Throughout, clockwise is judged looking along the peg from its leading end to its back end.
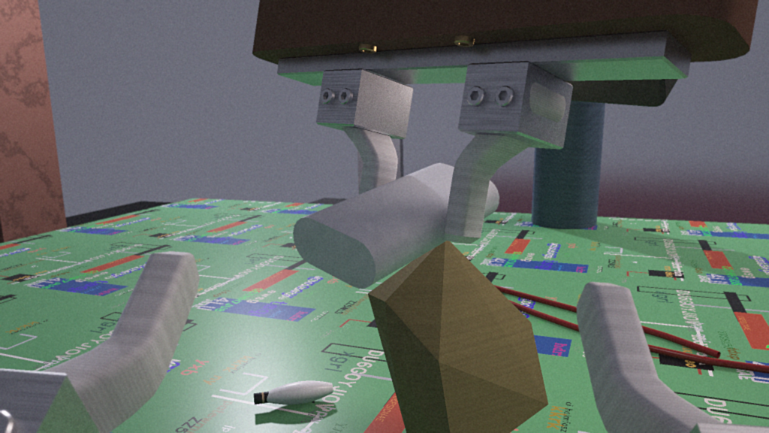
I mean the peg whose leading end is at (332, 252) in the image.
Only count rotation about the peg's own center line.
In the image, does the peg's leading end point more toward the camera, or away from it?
Toward

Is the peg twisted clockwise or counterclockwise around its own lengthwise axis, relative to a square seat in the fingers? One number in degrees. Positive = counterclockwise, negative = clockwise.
-13.6
